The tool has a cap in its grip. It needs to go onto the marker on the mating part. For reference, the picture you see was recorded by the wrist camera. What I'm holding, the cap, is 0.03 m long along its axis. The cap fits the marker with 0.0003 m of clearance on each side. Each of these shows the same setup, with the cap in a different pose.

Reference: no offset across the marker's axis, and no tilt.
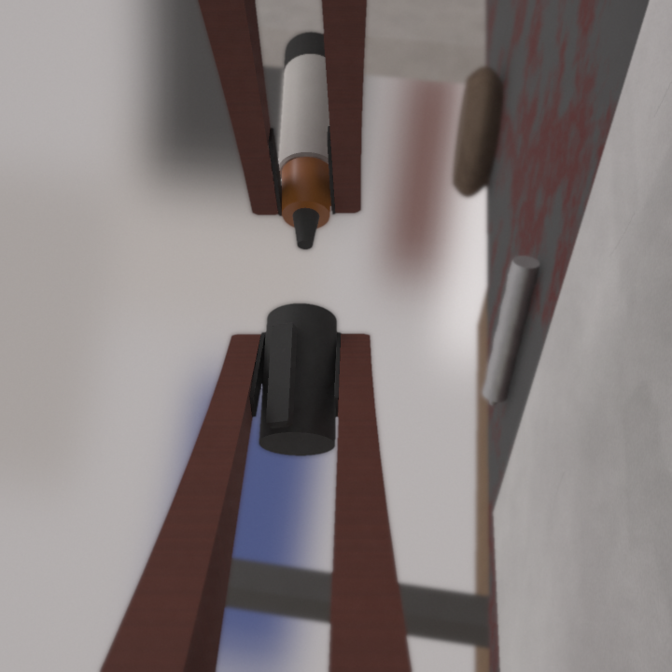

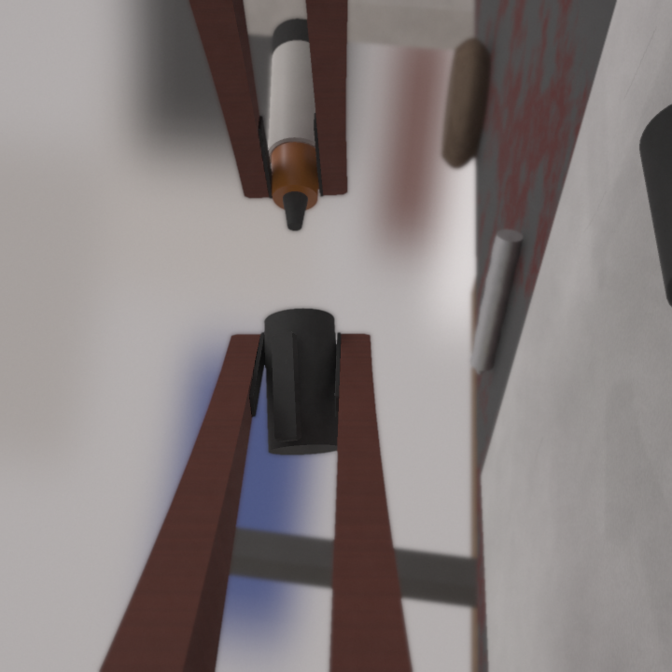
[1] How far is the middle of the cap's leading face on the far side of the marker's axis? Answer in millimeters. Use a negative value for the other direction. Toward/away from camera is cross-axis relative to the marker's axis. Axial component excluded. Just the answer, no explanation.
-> -7.9

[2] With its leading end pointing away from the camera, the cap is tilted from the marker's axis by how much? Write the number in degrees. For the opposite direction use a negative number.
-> -7

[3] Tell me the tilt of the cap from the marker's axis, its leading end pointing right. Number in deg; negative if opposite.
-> -4

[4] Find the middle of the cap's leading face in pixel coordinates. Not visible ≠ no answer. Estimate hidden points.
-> (299, 319)

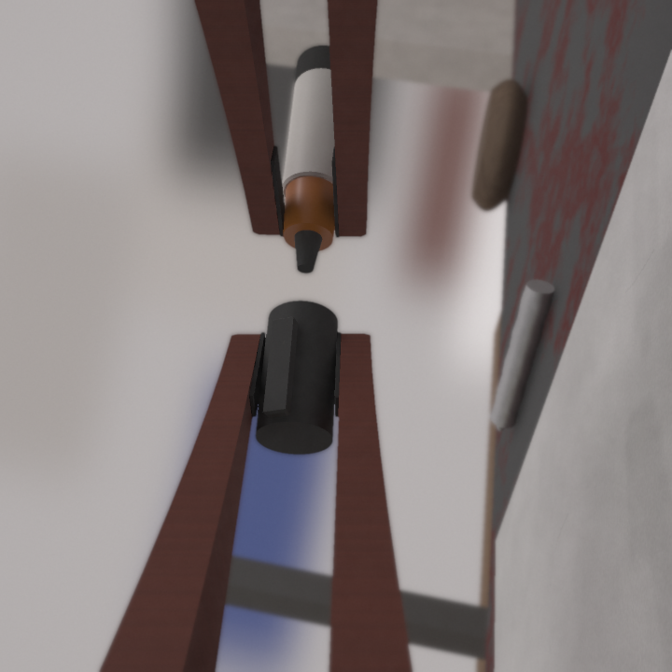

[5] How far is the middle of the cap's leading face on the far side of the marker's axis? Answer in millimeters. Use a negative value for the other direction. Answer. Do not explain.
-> 3.8

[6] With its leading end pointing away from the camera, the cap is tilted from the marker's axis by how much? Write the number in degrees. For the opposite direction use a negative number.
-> 6

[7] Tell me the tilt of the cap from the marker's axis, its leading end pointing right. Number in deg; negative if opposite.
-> -1

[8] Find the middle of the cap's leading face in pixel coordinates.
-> (303, 320)

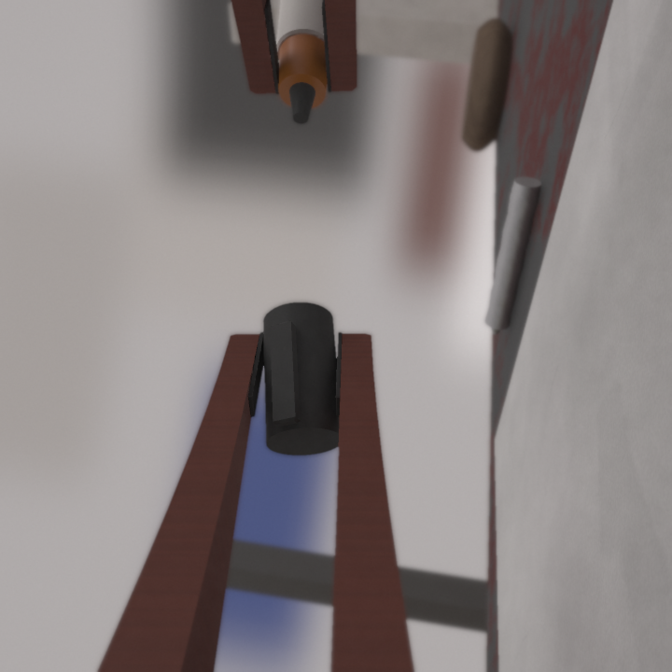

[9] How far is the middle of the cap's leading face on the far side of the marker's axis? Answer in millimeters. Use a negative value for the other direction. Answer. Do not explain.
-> 11.1

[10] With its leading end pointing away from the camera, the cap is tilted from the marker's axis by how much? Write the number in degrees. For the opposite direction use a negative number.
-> 3

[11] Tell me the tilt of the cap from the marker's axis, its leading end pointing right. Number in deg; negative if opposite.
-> -5

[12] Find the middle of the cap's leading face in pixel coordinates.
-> (298, 319)

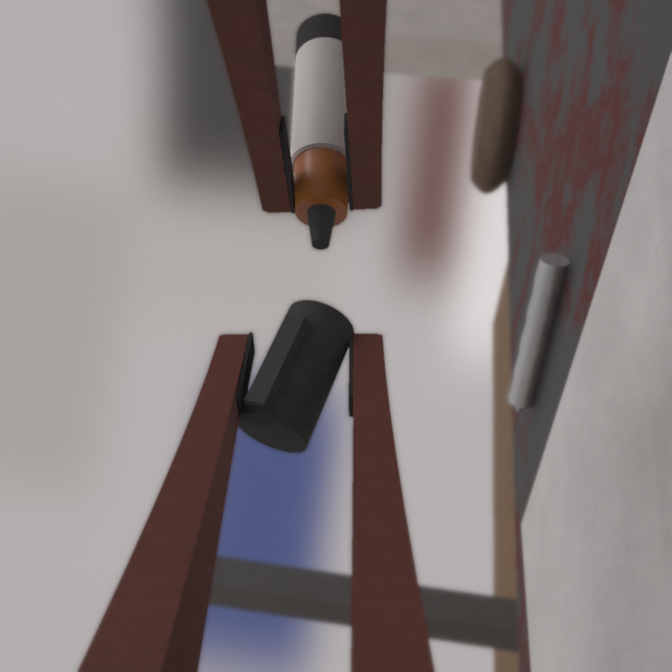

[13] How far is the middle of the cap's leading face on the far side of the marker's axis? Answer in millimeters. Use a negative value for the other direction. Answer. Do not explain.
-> 12.6

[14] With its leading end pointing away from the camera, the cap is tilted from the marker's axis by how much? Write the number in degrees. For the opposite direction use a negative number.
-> 4

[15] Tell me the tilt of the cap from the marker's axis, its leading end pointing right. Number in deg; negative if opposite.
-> 20

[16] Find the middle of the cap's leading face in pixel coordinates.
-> (321, 321)

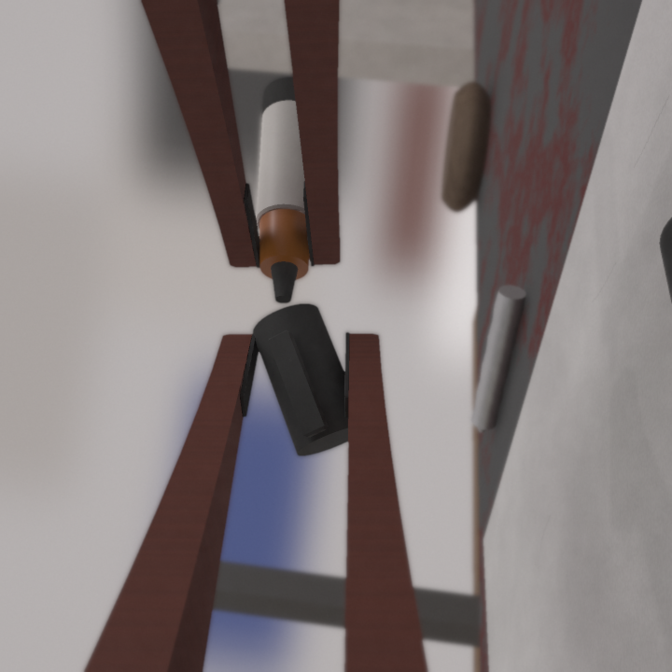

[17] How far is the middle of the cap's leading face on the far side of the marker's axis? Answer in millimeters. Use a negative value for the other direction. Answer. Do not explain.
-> -4.7

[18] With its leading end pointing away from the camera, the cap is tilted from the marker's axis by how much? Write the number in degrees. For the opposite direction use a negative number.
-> -5

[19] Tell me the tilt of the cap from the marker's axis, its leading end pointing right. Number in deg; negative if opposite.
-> -21

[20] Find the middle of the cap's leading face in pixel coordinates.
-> (285, 320)

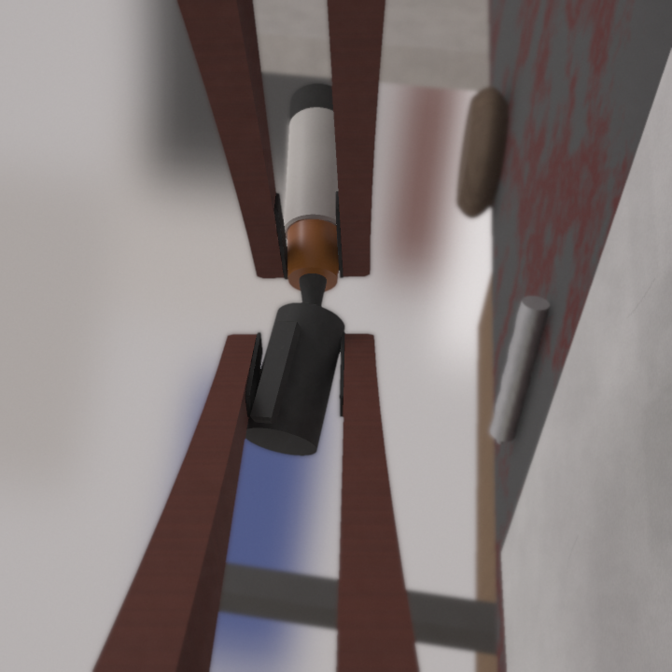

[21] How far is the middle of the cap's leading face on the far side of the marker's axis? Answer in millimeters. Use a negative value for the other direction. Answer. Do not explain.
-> -1.7

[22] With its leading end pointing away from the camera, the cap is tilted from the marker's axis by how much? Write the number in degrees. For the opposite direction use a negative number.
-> -1

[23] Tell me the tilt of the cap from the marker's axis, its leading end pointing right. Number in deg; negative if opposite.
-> 11

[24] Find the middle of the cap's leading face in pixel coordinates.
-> (311, 319)
